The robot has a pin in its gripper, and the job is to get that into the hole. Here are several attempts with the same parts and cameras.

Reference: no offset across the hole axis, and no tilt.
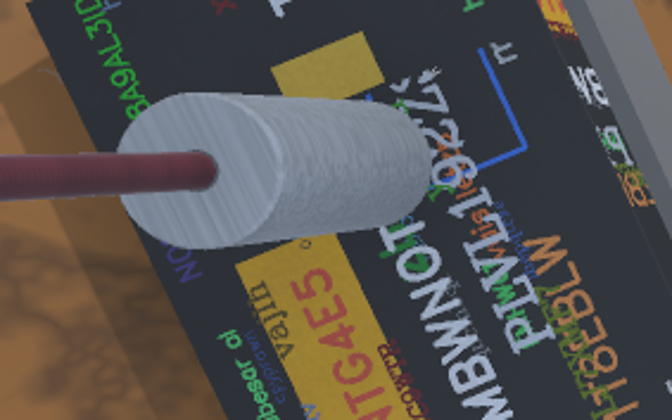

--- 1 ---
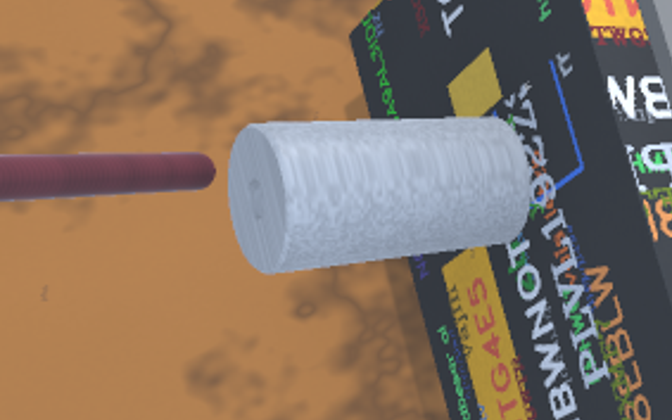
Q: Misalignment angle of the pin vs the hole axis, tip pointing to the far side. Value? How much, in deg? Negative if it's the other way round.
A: 35
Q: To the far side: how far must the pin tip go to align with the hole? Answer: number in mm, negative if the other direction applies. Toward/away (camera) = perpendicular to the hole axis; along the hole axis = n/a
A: 0
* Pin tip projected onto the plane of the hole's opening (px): (253, 167)
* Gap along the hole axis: 5 mm

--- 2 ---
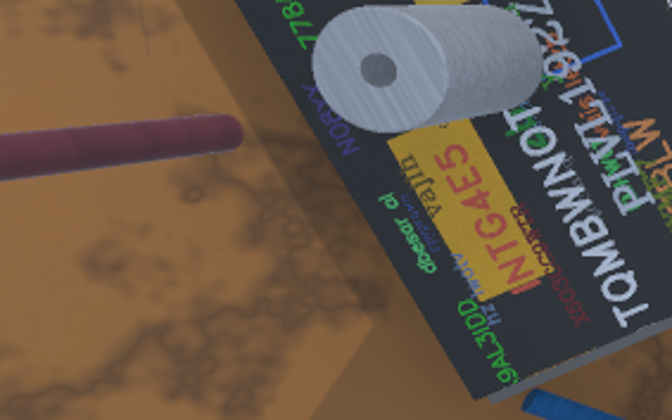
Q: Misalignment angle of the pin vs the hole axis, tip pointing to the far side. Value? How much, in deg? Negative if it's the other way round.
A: -7
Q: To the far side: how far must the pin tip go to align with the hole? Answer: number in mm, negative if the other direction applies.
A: 1
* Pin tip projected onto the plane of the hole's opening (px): (395, 104)
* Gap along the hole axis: 28 mm

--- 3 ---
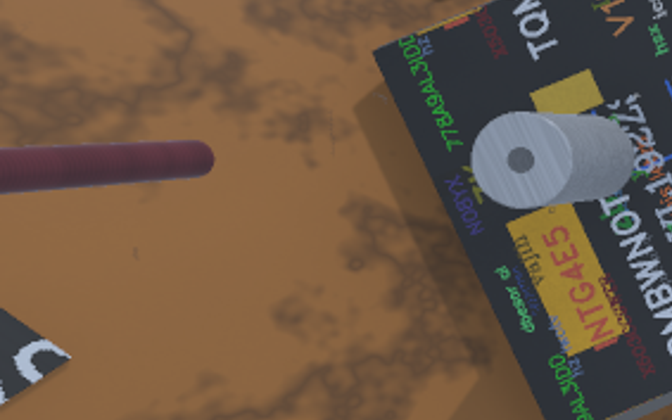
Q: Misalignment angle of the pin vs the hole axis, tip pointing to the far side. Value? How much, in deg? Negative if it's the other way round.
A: 0
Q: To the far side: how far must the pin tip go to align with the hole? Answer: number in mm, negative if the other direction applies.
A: 2
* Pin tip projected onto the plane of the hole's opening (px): (534, 151)
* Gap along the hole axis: 68 mm

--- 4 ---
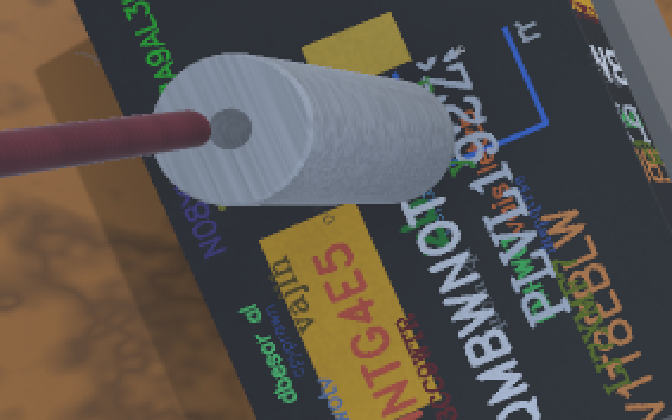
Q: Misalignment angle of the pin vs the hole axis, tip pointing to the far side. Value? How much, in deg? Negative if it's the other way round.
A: 1
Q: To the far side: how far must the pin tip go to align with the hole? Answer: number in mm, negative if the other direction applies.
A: -1
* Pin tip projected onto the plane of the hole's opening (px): (217, 130)
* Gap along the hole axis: 3 mm
